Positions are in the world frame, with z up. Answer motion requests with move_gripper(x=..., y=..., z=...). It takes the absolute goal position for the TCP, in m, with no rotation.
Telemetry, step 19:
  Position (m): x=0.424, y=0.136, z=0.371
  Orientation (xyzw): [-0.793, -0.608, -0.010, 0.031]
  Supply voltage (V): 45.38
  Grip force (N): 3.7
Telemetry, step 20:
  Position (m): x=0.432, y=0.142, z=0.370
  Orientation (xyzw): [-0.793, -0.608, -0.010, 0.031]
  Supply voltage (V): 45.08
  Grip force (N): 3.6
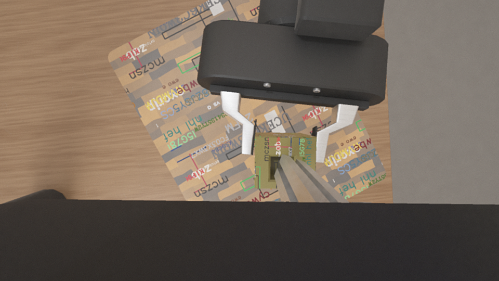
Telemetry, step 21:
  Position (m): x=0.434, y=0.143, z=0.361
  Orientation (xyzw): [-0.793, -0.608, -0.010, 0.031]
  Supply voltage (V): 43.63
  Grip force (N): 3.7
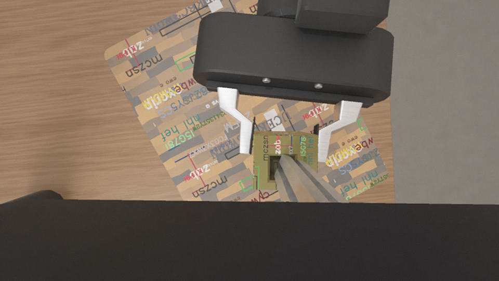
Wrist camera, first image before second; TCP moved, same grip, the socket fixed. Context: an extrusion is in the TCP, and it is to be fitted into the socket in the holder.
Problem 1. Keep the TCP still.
move_gripper(x=0.434, y=0.143, z=0.361)
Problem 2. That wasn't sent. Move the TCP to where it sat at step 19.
move_gripper(x=0.424, y=0.136, z=0.371)
